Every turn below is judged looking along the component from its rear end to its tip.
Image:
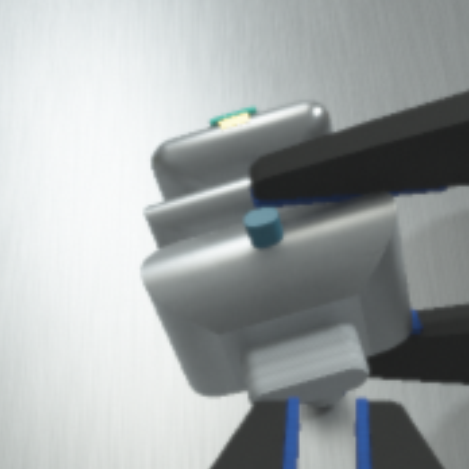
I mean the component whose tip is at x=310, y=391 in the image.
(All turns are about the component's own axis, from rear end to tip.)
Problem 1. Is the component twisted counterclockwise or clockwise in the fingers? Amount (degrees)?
clockwise, 14°

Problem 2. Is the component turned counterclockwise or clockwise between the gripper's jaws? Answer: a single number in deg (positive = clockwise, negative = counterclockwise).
14
